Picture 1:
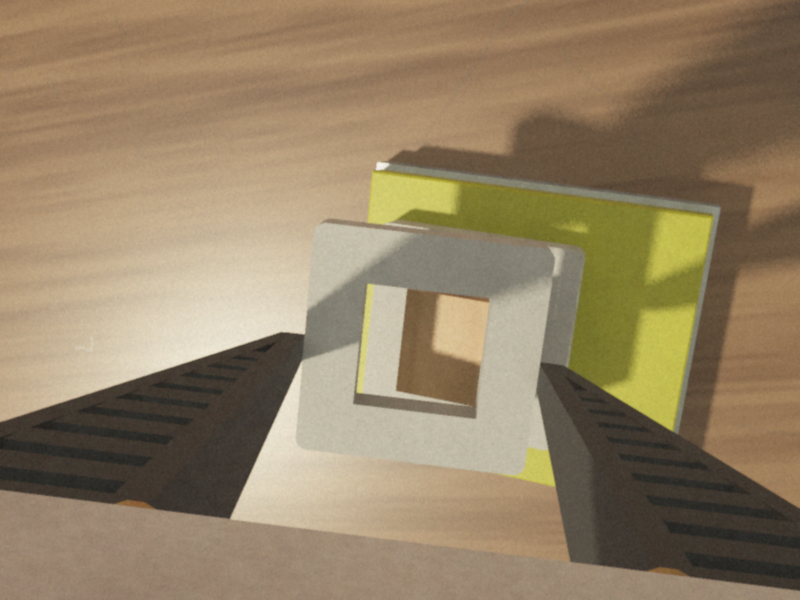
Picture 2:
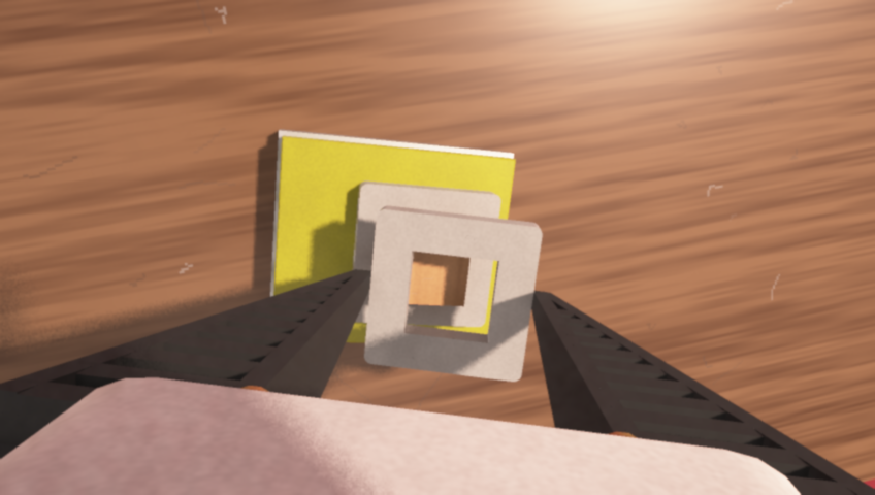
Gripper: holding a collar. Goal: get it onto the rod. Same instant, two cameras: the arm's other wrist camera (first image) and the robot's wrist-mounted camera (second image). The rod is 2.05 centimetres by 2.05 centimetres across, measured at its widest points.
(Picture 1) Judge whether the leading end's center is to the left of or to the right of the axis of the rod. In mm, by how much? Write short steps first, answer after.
Leading end at [422, 342], rod at [452, 350]
Gap along the axis ≈ 8.9 mm
Pushed straight on, it lands at [434, 331]
Its miss has a component of 18.1 px to the left
Scale that way ≈ 5.13 px/mm
Offset = 18.1 / 5.13 = 3.5 mm
Answer: left, 3.5 mm

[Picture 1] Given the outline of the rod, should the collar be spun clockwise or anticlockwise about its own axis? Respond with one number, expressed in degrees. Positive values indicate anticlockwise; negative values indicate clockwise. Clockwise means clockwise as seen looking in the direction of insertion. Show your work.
Across its leading end, its midline runs from [310, 328] to [535, 355]
Matched to the rod, that would run from [310, 328] to [535, 355]
So it's rolled about 0°
Answer: 0

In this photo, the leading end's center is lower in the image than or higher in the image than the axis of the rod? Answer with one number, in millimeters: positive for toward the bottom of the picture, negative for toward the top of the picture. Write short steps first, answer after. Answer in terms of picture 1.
Leading end at [422, 342], rod at [452, 350]
Gap along the axis ≈ 8.9 mm
Pushed straight on, it lands at [434, 331]
Its miss has a component of 17.3 px toward the top of the picture
Scale that way ≈ 5.12 px/mm
Offset = 17.3 / 5.12 = 3.4 mm
Answer: -3.4

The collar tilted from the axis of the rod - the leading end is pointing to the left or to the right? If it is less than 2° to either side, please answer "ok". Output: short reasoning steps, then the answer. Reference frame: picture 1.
Leading end at [422, 342]
10 mm back along its center line: [420, 357]
If it were straight, that would be at [407, 355]
The difference has a component of 13.1 px to the right
At about 5.67 px/mm, that's 13.1 / 5.67 = 2.3 mm
Its rear end leans asin(2.3 / 10) = 13° that way, so its leading end points to the left
Answer: left

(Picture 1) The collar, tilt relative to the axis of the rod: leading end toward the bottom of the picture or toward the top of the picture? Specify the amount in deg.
up, 1°
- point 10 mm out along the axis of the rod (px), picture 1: [439, 363]
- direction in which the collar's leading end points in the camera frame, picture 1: [0.06, -0.21, 0.98]
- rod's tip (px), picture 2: [432, 269]
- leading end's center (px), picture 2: [451, 290]
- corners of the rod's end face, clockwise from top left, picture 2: [399, 230], [473, 235], [464, 306], [392, 303]
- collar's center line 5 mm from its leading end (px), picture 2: [450, 295]
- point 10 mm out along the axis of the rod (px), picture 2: [439, 279]
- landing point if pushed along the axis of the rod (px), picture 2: [445, 280]
